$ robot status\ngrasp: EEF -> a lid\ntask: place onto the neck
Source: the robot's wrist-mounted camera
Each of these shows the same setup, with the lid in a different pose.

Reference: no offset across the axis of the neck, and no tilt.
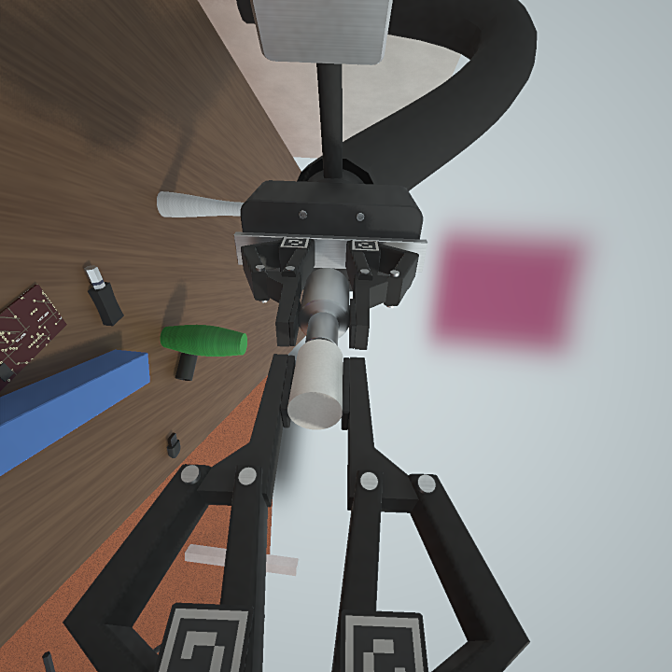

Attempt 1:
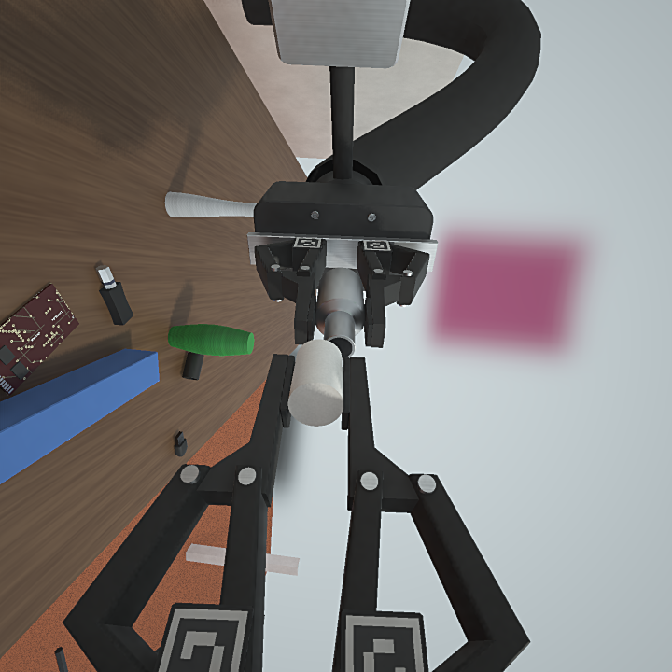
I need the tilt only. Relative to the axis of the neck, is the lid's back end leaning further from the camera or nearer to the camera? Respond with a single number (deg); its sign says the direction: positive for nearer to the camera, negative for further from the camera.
+7
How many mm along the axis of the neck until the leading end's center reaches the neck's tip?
7.2 mm

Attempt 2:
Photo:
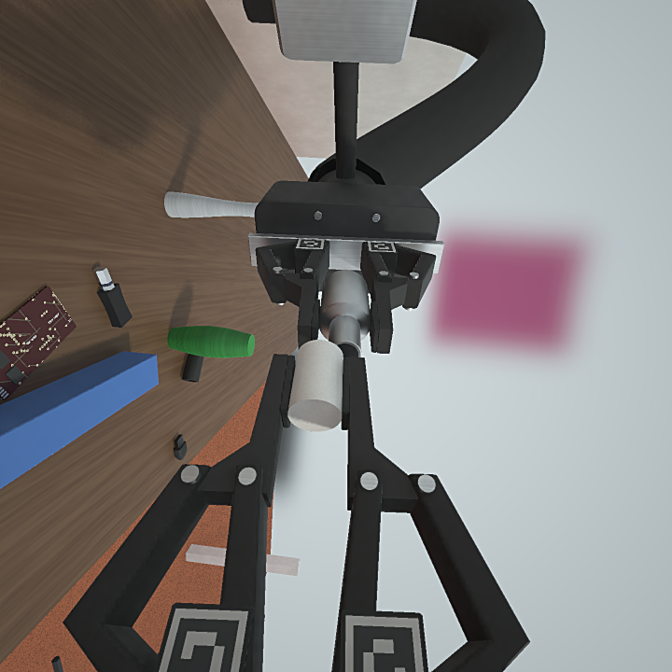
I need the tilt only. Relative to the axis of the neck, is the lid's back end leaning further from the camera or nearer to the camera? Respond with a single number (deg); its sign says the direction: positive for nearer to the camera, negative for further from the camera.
-6
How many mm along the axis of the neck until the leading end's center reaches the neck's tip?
1.5 mm

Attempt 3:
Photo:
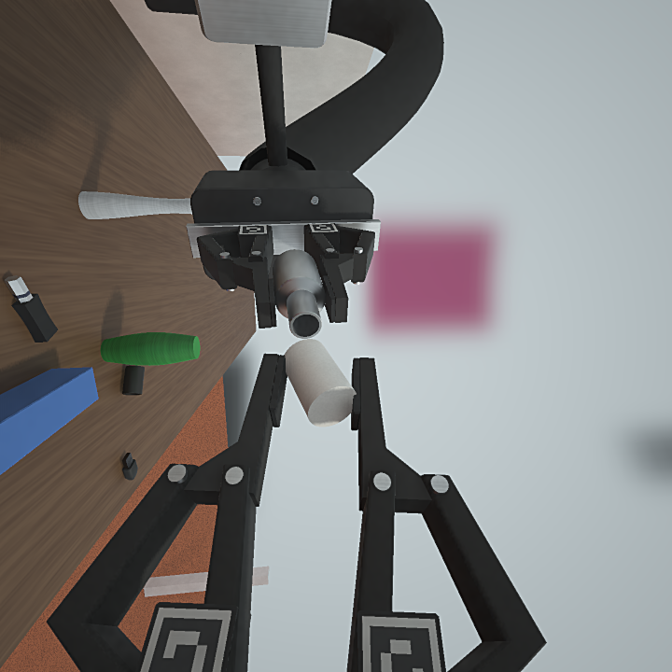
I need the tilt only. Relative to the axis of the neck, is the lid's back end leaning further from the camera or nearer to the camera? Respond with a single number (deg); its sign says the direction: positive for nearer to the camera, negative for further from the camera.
-2
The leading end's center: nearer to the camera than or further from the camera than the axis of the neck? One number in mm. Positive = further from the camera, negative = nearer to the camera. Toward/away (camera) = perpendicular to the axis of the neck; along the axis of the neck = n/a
+6.0
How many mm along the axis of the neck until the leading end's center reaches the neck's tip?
12.1 mm

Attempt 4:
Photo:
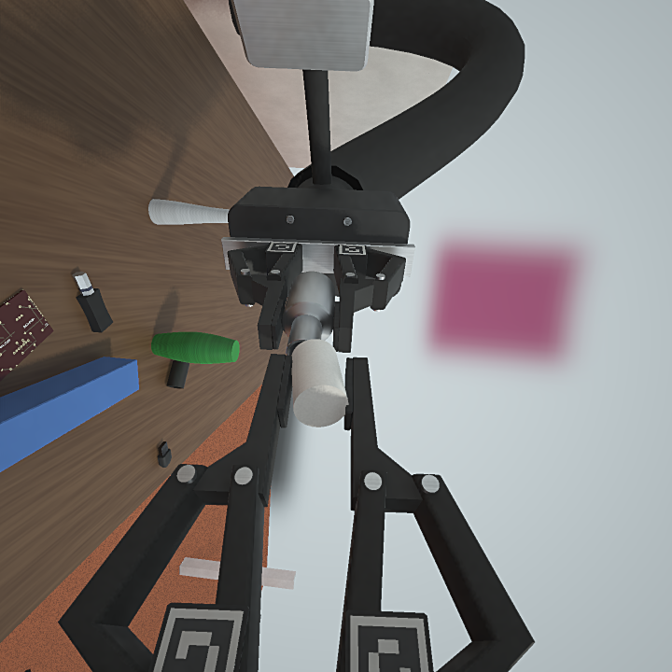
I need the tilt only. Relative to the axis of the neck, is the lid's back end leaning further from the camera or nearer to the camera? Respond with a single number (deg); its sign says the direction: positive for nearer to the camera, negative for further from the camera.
+5
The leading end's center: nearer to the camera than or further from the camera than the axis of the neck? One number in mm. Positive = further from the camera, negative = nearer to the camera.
0.0
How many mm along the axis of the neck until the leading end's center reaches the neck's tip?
2.2 mm

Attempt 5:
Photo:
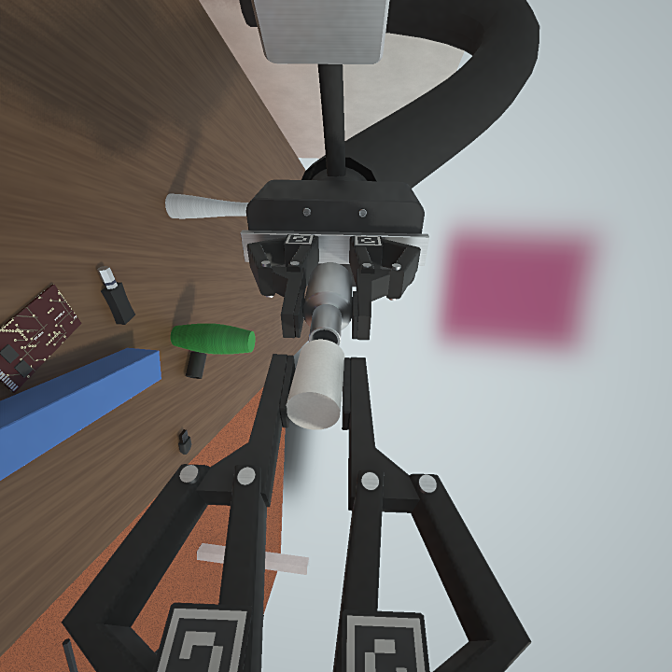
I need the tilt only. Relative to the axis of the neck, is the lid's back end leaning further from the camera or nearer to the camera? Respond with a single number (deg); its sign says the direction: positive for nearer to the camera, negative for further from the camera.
0
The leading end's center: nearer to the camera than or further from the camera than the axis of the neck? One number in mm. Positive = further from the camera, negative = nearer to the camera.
0.0
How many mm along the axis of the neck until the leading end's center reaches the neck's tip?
10.7 mm

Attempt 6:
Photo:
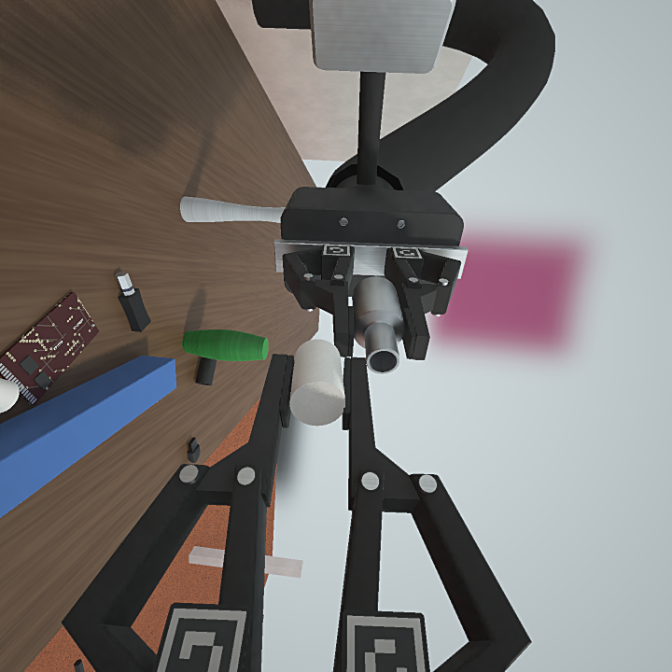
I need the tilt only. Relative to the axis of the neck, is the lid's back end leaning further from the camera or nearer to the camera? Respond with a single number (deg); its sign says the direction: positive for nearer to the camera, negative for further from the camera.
+8
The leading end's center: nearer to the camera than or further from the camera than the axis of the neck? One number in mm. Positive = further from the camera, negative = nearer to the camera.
-3.3
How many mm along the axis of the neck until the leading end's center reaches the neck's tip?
1.8 mm

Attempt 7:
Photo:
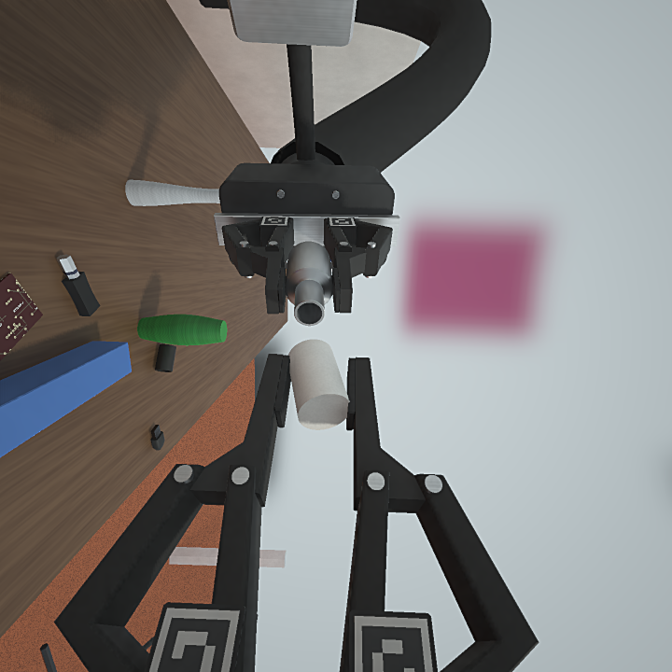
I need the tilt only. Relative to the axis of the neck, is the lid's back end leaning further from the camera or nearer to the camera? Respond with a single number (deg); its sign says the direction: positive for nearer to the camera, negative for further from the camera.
-2
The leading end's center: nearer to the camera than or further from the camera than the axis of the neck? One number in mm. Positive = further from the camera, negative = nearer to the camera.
+5.3
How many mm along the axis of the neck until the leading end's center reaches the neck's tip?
21.9 mm
